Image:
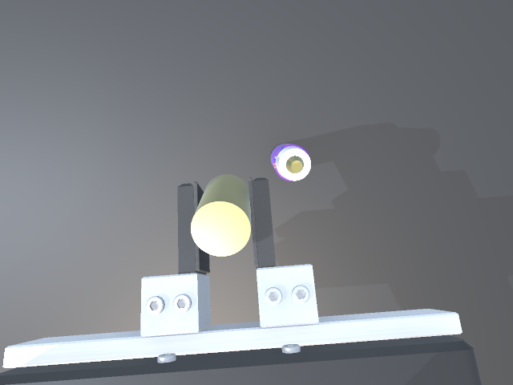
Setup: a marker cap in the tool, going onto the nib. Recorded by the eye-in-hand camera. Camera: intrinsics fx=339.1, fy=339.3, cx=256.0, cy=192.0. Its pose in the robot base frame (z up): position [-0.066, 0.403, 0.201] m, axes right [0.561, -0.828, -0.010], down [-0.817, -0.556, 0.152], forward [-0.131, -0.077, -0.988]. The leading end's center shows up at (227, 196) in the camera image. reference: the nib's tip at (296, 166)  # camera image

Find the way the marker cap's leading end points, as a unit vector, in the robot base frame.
[0.11, 0.11, -0.99]
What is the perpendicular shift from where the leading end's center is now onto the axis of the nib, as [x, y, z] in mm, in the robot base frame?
[23.4, -15.8, 0.0]
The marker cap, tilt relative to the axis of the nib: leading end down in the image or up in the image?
up
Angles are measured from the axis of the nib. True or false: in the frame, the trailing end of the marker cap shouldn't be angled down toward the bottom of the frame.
True
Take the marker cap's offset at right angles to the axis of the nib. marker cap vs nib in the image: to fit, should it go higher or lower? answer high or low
high
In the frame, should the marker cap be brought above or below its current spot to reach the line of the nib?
Above
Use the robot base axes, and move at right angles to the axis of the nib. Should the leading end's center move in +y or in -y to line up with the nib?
-y
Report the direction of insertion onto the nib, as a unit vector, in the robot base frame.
[0.00, 0.00, -1.00]
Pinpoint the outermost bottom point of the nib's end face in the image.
(296, 171)
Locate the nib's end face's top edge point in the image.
(296, 160)
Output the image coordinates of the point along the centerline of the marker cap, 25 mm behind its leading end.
(222, 223)
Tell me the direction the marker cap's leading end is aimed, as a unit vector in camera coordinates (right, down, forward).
[-0.02, -0.30, 0.95]
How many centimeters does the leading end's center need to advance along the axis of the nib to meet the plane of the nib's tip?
Hard to tell when looking along the axis: about 0.6 to 2 cm. A look from the side would help.
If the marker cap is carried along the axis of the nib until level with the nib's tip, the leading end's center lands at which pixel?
(229, 192)
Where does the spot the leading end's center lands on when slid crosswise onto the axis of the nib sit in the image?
(299, 167)
